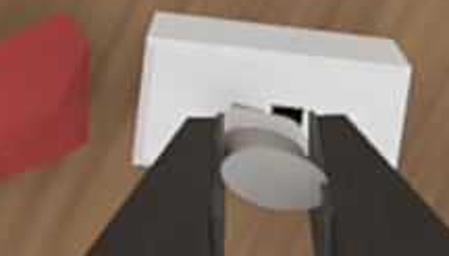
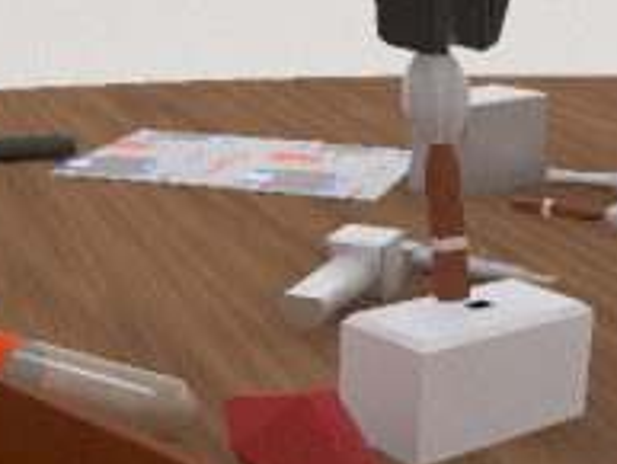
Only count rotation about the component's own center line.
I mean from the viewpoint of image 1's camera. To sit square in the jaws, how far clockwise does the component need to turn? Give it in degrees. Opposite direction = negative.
-15.1
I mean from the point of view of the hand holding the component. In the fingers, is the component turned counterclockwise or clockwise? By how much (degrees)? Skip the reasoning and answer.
15.1° clockwise
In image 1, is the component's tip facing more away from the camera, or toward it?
away
